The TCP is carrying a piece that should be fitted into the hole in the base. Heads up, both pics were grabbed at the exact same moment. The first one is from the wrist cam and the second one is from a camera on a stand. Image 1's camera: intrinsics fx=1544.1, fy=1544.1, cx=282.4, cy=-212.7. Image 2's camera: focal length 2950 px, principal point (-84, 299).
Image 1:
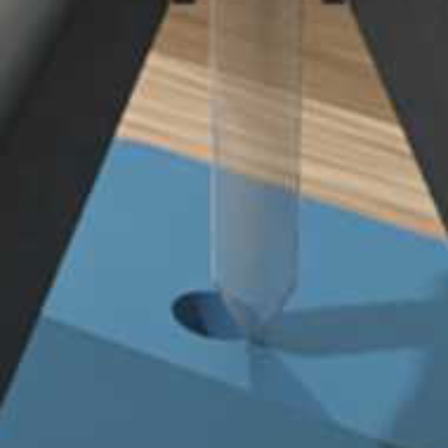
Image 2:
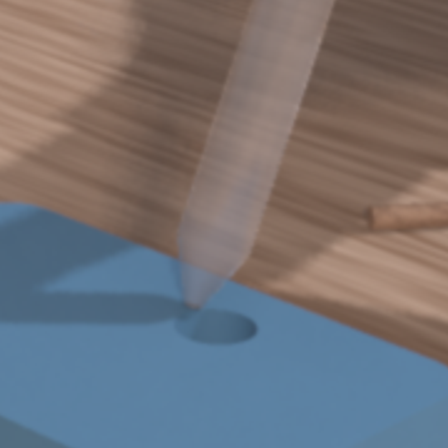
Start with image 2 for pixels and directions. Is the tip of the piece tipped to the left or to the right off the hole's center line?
left
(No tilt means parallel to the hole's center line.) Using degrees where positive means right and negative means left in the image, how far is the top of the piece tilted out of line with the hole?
14°
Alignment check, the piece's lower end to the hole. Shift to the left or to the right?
right
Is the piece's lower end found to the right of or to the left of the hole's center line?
left
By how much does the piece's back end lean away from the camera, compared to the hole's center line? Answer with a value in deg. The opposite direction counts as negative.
10
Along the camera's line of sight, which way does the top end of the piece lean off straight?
Away from the camera
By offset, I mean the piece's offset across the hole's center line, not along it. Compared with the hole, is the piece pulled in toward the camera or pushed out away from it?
Pushed out
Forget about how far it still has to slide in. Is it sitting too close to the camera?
No
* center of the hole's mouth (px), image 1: (216, 315)
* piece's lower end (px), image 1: (255, 334)
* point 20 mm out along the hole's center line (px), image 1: (247, 161)
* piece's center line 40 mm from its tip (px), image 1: (257, 47)
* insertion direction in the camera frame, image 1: [-0.19, 0.97, 0.18]
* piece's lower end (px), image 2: (192, 305)
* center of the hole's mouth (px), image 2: (215, 326)
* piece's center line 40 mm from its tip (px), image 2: (287, 19)
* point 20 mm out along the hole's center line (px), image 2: (224, 185)
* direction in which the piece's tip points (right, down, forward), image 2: [-0.28, 0.92, 0.27]
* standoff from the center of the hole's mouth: 0.5 mm
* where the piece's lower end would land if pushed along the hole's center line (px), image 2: (192, 309)
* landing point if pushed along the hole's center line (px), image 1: (254, 338)
